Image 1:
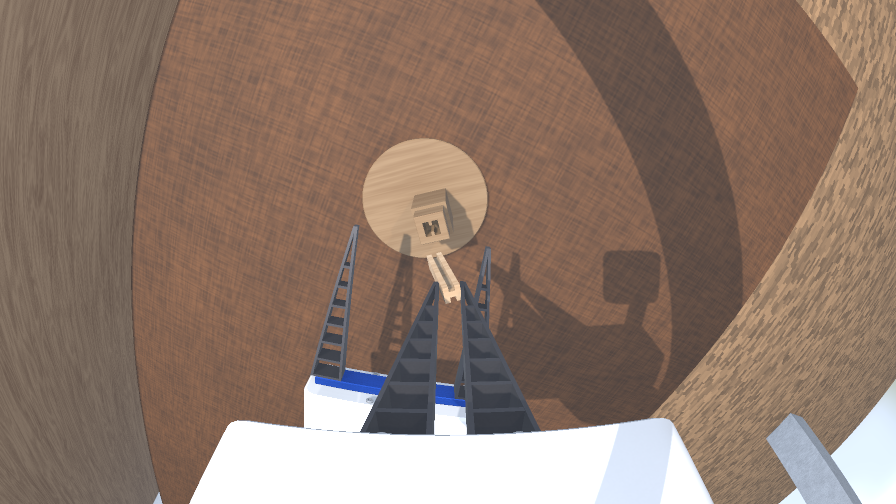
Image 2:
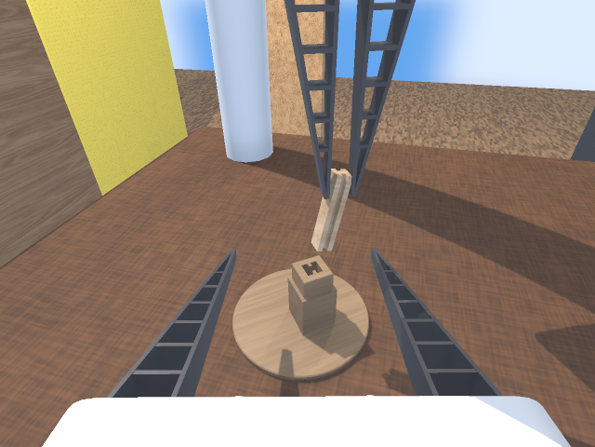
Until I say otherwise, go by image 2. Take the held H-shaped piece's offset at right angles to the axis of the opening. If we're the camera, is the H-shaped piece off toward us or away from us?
toward us
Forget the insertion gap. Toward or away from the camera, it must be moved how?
Away from the camera
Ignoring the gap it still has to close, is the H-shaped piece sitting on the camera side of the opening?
Yes
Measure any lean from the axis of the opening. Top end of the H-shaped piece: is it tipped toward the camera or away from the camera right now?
away
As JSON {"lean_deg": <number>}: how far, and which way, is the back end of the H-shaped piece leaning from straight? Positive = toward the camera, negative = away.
{"lean_deg": -6}
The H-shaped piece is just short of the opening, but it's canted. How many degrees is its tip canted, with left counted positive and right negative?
+12°
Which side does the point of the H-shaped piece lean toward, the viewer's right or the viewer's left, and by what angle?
The viewer's left, 12°
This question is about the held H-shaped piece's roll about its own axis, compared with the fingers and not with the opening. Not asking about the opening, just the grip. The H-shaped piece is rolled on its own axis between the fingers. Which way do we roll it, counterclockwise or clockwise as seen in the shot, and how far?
Clockwise, 10°
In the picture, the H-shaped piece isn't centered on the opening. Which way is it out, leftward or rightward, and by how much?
Rightward, 4.9 mm
